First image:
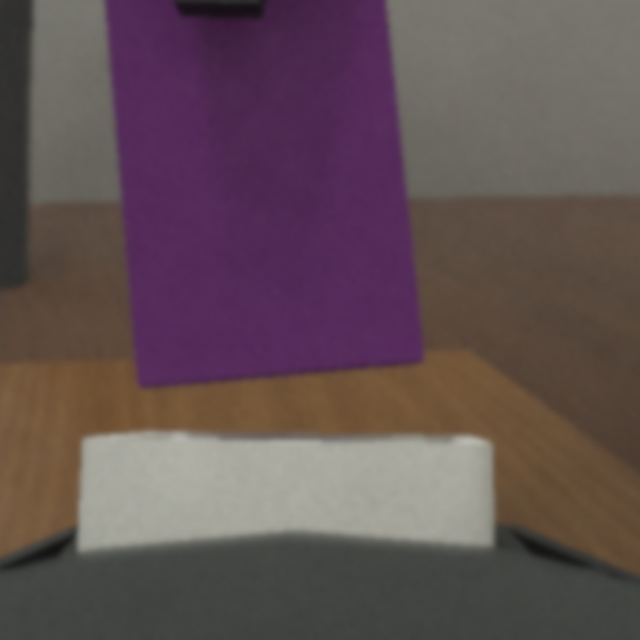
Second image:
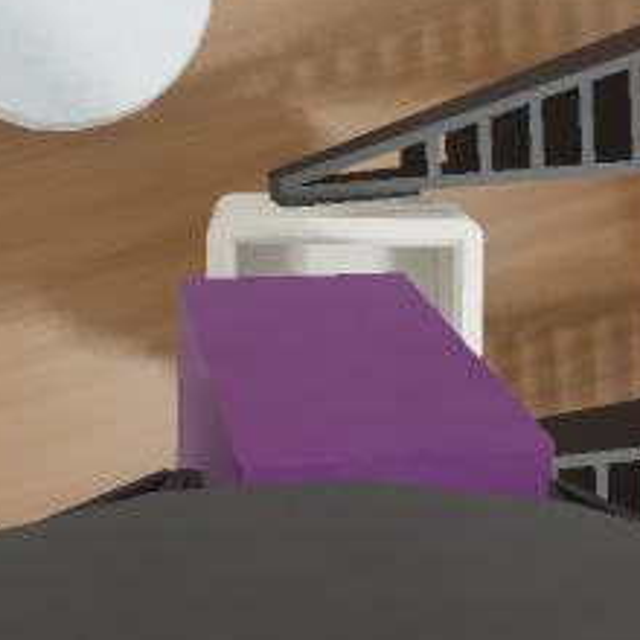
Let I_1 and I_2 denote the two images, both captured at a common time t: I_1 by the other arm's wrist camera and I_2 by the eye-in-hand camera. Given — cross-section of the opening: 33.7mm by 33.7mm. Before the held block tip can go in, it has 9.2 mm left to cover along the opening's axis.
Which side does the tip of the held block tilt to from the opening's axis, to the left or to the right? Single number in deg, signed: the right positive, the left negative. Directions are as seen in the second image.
-9

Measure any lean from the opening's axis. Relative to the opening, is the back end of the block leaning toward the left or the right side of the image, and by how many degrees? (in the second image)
Toward the right side, 9 degrees

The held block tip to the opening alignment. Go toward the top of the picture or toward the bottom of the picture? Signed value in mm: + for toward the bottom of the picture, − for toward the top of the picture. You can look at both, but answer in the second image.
-1.4

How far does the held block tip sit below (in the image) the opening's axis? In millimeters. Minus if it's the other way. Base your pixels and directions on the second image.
+1.4
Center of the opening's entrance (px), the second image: (343, 355)
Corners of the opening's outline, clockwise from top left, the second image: (234, 244), (456, 247), (450, 464), (231, 464)
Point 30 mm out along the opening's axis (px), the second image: (356, 414)
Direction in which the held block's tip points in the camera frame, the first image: [0.10, 0.99, -0.09]

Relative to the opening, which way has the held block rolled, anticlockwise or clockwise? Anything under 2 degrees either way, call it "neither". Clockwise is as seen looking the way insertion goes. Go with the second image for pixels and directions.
neither
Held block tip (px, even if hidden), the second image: (289, 382)
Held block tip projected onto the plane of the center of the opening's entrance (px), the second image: (288, 365)
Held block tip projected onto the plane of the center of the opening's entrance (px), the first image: (289, 436)

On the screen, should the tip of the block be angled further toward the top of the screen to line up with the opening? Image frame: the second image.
No

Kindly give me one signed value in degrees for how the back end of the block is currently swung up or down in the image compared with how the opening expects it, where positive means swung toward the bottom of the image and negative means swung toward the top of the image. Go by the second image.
+6°

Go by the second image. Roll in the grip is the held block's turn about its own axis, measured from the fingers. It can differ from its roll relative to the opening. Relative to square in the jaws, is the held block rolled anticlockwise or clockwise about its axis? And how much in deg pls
Clockwise, 1 degree
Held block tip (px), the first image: (290, 359)
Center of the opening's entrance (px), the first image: (298, 437)
